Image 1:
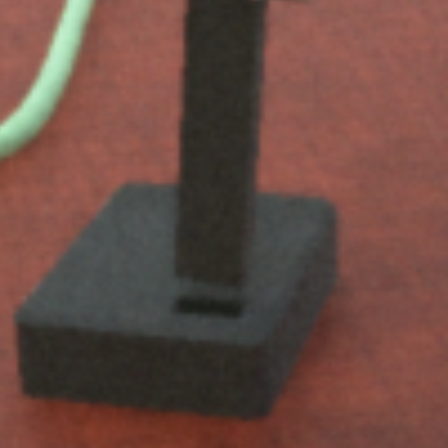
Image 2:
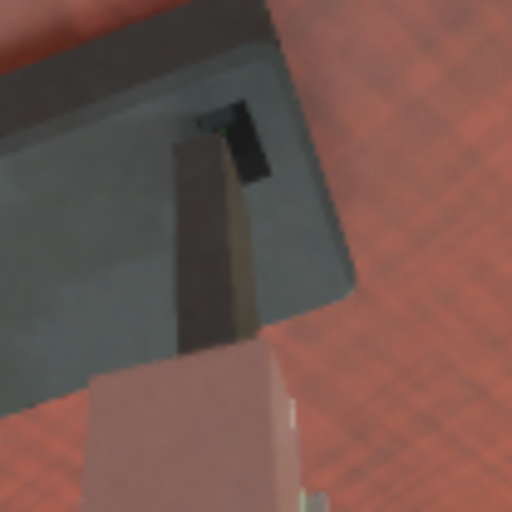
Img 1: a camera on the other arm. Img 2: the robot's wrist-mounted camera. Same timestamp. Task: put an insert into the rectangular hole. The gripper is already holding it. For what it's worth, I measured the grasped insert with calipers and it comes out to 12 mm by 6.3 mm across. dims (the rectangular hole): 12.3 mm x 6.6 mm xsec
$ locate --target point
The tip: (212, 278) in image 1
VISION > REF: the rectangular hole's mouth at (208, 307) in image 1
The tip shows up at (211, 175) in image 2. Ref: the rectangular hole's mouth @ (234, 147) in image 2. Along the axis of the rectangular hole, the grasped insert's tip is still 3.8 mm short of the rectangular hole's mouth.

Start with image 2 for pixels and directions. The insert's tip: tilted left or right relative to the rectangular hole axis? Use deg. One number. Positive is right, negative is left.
6
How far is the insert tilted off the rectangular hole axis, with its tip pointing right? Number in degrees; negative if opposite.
6
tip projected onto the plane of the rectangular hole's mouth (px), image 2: (207, 158)
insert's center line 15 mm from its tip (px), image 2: (215, 248)
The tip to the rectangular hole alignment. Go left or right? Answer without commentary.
right
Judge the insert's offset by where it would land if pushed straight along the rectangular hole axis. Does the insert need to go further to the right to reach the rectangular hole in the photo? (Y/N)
Y
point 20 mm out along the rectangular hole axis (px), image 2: (260, 244)
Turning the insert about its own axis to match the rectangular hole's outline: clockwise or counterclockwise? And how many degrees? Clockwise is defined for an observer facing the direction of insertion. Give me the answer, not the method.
counterclockwise, 2°
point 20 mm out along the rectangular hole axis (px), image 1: (205, 198)
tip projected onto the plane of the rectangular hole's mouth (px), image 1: (213, 298)
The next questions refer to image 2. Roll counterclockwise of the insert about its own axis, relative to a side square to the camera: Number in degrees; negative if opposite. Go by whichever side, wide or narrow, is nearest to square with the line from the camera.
14
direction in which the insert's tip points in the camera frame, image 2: [-0.02, -0.72, 0.69]
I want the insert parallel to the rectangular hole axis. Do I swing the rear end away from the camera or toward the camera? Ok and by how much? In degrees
away, 2°
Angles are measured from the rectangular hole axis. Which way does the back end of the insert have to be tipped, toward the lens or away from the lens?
Away from the lens
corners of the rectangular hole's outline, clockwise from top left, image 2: (194, 117), (244, 98), (272, 175), (225, 192)
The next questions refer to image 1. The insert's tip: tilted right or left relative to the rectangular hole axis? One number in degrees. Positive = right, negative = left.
-4
